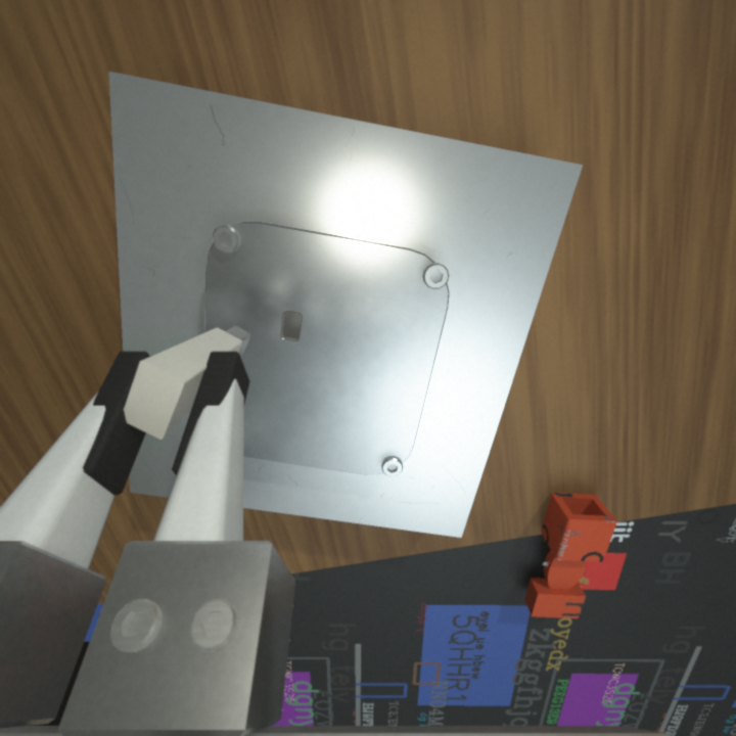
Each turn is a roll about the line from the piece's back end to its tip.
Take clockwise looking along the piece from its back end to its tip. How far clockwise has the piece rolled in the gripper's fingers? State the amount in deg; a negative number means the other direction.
28
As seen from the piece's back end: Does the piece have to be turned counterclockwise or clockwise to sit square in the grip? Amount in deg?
Counterclockwise, 28°
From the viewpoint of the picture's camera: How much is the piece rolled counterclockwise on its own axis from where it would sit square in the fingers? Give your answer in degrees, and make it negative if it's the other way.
-28
